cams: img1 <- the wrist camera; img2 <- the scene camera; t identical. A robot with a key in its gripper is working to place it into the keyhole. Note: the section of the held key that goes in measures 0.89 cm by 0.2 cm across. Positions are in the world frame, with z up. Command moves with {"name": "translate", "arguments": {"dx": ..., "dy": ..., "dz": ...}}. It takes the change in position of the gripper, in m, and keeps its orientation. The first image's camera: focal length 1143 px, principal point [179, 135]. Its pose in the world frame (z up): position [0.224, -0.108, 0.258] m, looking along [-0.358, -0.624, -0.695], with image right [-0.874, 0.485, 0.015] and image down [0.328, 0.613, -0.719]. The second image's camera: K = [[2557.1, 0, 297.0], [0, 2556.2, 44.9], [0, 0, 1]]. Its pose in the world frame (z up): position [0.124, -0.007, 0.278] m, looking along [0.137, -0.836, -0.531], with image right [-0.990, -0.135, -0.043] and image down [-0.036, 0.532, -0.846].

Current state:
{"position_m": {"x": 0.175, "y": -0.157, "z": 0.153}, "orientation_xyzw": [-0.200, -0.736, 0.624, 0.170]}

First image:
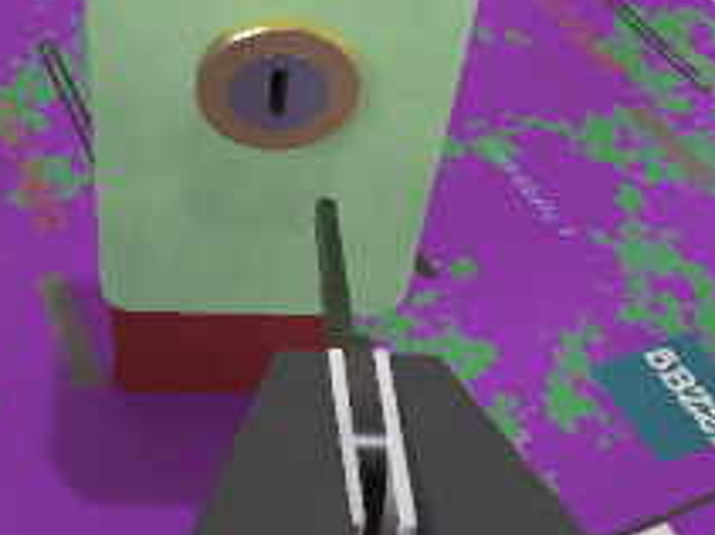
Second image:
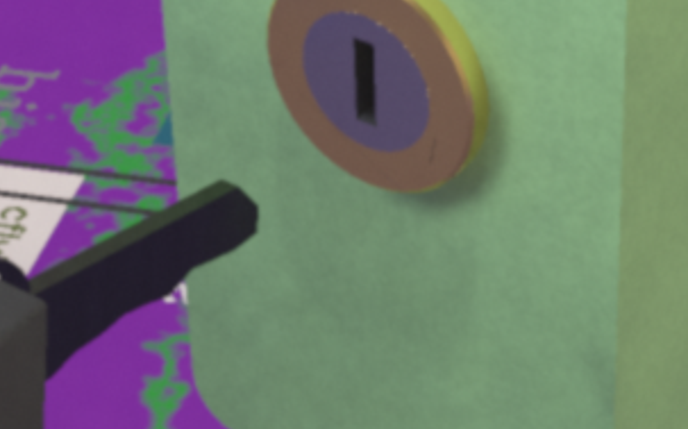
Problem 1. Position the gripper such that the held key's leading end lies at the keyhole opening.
{"name": "translate", "arguments": {"dx": -0.008, "dy": -0.023, "dz": 0.000}}
